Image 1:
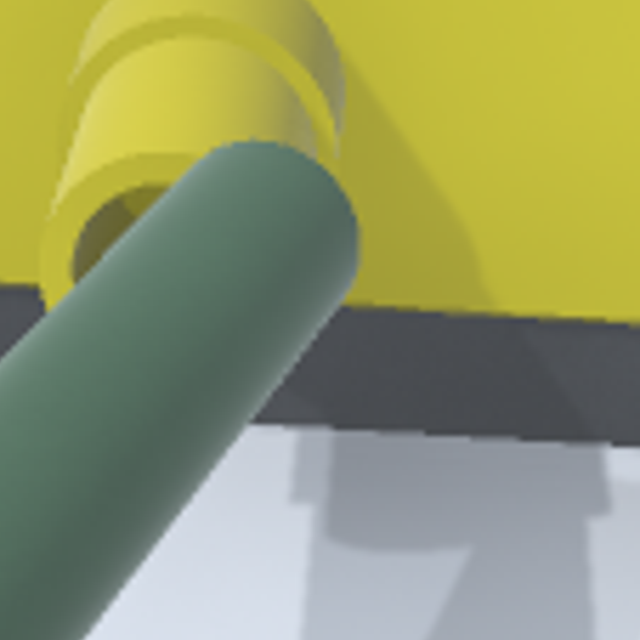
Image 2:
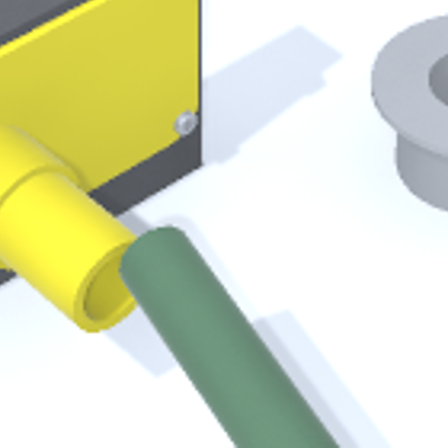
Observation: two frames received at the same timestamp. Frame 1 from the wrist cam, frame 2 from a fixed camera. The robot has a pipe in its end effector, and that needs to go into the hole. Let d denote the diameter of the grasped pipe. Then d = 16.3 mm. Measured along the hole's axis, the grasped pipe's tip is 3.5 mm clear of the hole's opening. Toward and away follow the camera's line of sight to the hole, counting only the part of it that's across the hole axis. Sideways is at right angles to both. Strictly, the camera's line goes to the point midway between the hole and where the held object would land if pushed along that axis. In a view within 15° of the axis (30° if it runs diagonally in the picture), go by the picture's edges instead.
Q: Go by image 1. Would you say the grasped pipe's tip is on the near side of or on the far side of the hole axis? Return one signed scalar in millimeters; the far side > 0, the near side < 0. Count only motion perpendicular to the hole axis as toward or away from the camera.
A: -7
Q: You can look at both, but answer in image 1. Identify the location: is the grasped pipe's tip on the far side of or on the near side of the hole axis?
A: near side
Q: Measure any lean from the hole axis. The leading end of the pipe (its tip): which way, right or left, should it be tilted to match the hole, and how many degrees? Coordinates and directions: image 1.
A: Left, 14°
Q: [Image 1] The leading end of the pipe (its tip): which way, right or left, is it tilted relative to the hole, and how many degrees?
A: Right, 14°
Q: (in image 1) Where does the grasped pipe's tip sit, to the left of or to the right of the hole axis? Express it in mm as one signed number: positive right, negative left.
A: 7
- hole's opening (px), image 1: x=170, y=276
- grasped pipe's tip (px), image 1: x=265, y=236
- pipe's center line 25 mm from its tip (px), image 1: x=164, y=353
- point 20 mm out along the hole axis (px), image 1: x=147, y=379
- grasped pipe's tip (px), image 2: x=154, y=258
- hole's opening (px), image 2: x=114, y=286
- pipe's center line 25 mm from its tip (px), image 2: x=207, y=333
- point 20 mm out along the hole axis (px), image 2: x=176, y=339
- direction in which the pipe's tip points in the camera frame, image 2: [-0.50, -0.46, 0.74]
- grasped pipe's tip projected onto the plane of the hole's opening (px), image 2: x=144, y=249
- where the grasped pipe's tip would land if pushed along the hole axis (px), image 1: x=267, y=220
